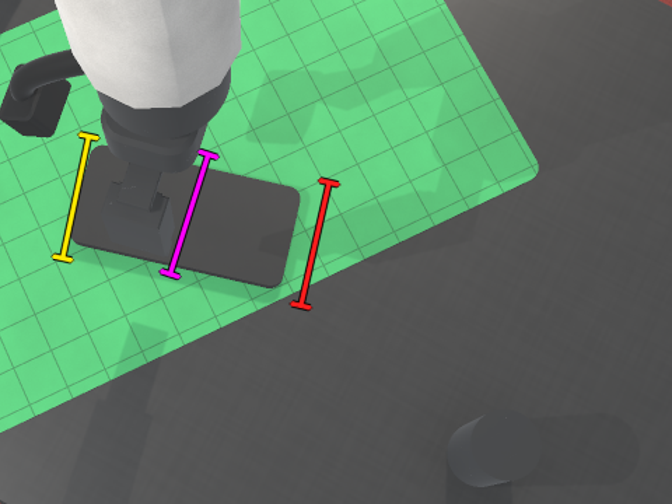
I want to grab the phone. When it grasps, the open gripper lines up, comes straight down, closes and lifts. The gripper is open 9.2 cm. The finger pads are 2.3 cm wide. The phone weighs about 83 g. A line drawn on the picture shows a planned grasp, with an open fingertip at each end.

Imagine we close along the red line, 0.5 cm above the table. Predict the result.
The fingers miss it, and close on air.
